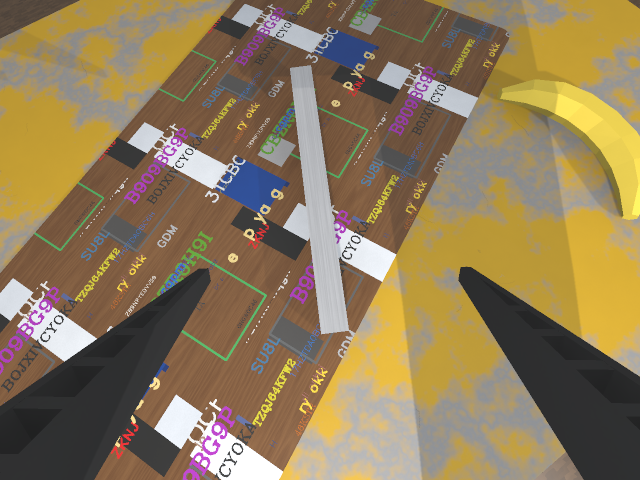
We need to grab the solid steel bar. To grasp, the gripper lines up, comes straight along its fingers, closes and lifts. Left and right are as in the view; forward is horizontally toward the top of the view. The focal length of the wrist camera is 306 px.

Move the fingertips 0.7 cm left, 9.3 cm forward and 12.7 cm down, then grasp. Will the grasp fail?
No.

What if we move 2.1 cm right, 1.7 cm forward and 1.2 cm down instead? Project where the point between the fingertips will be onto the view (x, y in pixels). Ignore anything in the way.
(386, 235)

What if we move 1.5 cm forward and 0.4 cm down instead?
(332, 234)

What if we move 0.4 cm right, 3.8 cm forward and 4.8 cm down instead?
(339, 219)

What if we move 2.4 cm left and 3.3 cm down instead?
(277, 288)

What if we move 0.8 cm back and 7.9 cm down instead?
(332, 314)

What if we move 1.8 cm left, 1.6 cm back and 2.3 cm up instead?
(260, 322)

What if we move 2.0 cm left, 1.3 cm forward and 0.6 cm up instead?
(270, 231)

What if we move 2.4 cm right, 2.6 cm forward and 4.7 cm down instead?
(379, 238)
